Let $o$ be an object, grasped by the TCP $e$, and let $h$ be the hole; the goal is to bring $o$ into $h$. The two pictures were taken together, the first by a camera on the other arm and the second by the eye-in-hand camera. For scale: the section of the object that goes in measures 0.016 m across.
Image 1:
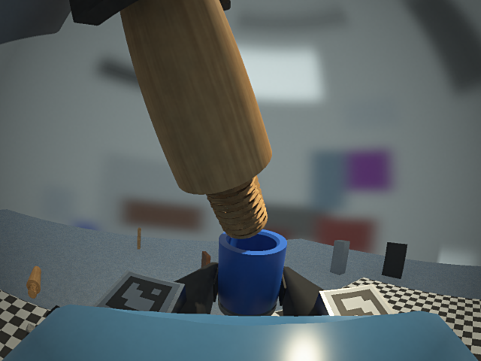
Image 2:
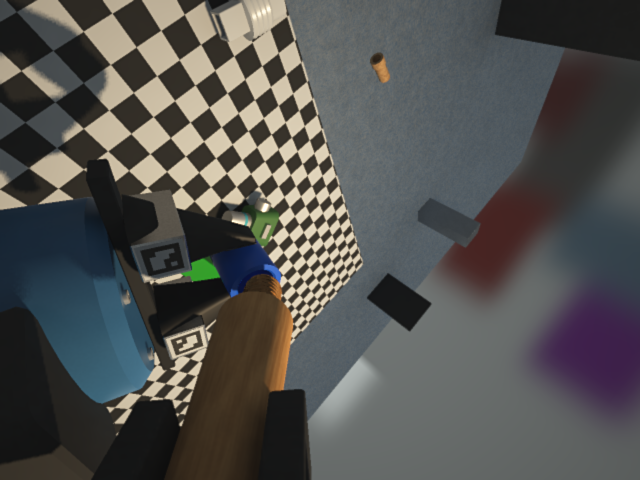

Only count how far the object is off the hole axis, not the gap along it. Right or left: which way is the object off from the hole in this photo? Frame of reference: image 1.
It's off to the left.
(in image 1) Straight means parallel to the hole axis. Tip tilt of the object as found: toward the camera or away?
As found, the tip is tilted 31° away from the camera.
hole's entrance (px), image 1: (253, 239)
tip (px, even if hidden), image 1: (245, 221)
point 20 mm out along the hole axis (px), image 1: (257, 181)
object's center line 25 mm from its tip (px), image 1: (220, 157)
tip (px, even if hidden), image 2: (263, 289)
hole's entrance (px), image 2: (256, 286)
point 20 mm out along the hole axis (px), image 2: (277, 318)
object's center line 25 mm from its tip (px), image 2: (254, 326)
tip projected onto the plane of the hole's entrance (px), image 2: (257, 280)
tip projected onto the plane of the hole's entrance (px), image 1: (243, 238)
